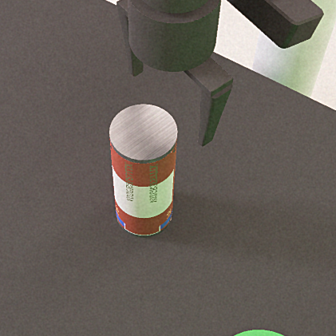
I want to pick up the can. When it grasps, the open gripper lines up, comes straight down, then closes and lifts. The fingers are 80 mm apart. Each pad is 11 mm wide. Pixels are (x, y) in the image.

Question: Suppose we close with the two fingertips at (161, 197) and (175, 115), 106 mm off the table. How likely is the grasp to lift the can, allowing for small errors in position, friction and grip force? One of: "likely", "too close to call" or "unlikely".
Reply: too close to call
